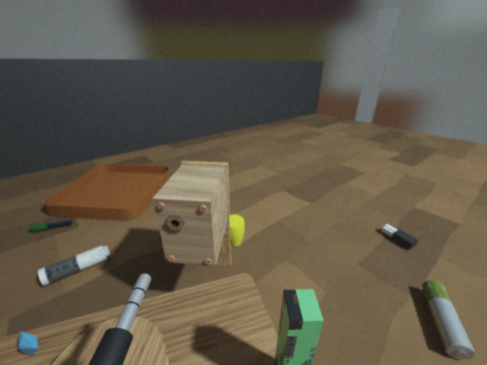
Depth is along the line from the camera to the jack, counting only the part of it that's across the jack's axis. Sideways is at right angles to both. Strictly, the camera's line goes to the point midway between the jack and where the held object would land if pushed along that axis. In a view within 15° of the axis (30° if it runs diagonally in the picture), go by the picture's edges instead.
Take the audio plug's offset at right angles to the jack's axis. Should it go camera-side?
No.
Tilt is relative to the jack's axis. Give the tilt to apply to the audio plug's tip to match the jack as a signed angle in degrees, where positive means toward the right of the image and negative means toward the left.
+5°
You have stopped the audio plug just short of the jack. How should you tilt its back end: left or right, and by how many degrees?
Left, 5°
